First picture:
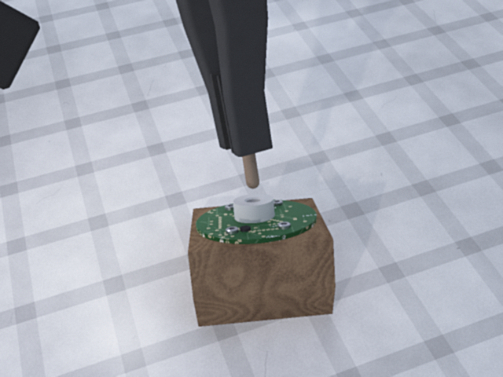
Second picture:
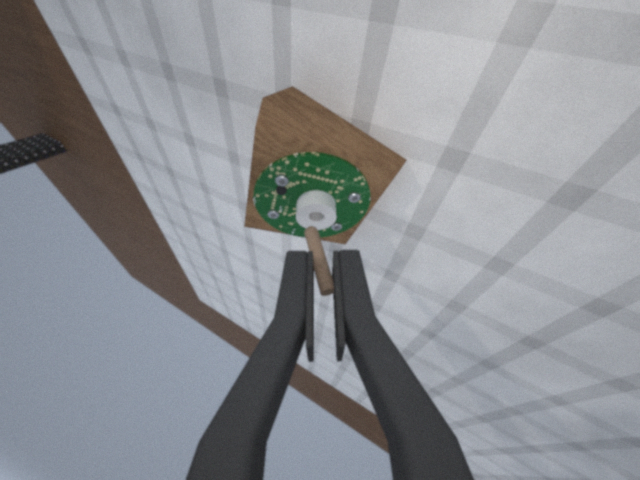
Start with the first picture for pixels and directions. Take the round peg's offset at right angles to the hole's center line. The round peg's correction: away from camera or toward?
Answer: Away from the camera.
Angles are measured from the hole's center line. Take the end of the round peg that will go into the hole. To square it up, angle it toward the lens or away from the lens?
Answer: Away from the lens
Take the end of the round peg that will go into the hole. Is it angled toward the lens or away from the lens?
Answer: Toward the lens
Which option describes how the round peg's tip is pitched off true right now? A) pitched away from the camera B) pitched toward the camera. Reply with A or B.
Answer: B
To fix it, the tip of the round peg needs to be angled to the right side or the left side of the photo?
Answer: It needs to be angled to the left side.
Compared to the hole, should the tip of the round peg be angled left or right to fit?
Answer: Left.
